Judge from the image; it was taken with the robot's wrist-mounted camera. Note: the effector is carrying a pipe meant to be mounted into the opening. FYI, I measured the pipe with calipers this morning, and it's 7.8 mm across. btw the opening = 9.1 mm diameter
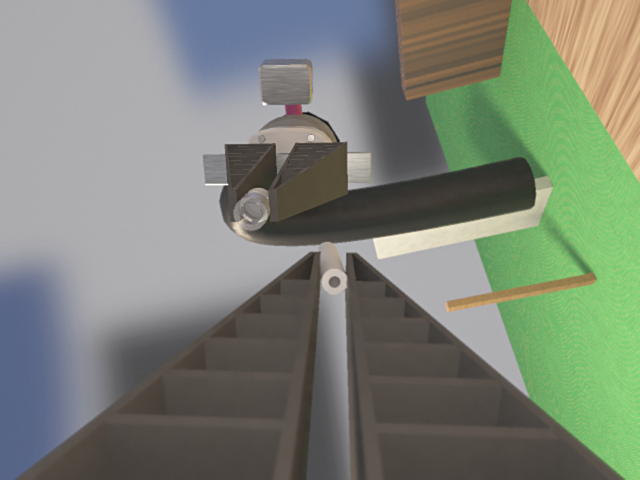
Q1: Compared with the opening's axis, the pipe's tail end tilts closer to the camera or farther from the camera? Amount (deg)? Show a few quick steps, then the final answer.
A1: If it were straight, the pipe would be seen about 18° from end-on
It's seen about 11° from end-on
Its tail end leans 18 - 11 = 7° closer to the camera, so its tip points farther from the camera
Answer: Closer, 7°
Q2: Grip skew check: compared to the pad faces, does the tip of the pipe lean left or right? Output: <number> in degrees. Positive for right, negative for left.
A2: -4
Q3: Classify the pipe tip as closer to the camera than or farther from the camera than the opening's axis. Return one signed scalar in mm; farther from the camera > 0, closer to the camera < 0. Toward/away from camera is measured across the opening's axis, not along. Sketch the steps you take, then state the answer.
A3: Tip at (327, 251), opening at (250, 214)
Gap along the axis ≈ 7.5 mm
Pushed straight in, it lands at (327, 246)
Its miss has a component of 5.3 px farther from the camera
Scale that way ≈ 2.37 px/mm
Offset = 5.3 / 2.37 = 2.2 mm
Answer: 2.2
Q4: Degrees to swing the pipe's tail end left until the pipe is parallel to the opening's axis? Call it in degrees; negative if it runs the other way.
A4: 1
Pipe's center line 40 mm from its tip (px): (333, 277)
